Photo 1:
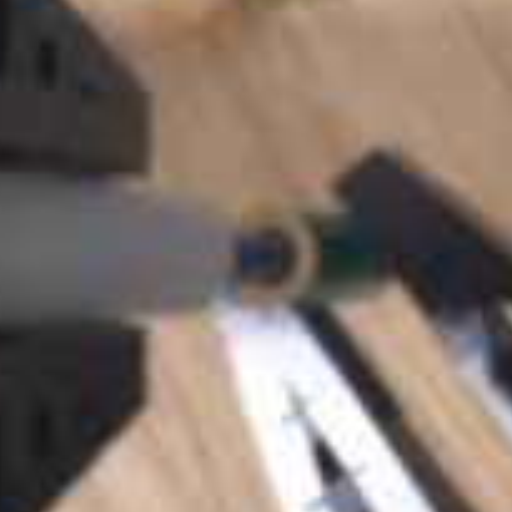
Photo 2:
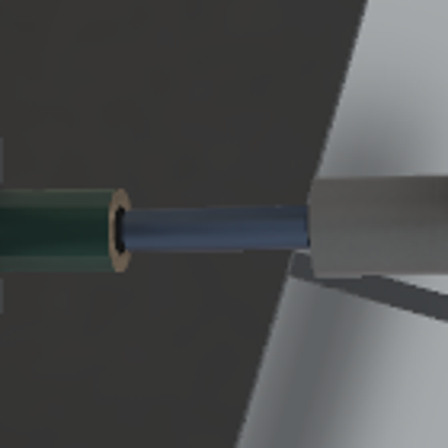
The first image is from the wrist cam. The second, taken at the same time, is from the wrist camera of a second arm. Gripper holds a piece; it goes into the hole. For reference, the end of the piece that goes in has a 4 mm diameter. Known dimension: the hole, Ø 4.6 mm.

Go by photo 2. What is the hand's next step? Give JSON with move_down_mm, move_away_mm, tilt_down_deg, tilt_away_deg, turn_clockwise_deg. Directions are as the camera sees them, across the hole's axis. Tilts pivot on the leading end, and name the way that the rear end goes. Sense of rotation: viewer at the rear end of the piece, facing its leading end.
{"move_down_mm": 0.0, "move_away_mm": 0.0, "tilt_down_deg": 1, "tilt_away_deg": -1, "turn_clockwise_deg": 0}
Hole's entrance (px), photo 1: [267, 257]
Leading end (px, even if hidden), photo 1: [267, 257]
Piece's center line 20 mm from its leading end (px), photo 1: [163, 253]
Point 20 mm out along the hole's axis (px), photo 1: [171, 255]
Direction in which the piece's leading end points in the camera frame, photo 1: [0.27, 0.02, 0.96]
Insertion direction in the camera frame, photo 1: [0.24, 0.01, 0.97]
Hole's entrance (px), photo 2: [120, 230]
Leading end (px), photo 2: [122, 230]
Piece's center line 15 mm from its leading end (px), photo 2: [282, 227]
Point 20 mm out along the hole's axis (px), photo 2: [335, 230]
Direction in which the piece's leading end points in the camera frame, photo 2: [-0.98, 0.02, 0.20]
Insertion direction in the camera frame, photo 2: [-0.97, 0.00, 0.22]
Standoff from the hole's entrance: 0 mm
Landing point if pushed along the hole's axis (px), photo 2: [120, 230]
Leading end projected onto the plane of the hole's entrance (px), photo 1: [267, 257]

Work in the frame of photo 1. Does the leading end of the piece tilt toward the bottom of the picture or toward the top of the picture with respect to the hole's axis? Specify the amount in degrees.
0°
